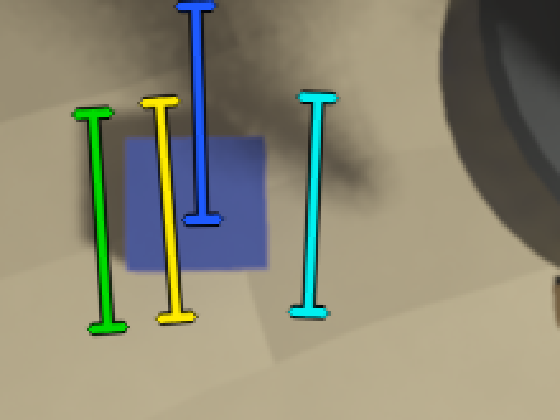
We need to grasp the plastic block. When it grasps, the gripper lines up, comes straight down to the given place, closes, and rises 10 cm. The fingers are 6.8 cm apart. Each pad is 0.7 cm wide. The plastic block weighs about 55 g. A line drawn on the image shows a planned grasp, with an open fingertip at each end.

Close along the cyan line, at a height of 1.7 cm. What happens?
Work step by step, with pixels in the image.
Open fingertips: (308, 312) and (317, 97)
Way in: clear.
Between the pads: nothing. They close 1.0 cm to the side of it.
Answer: The fingers miss it, and close on air.
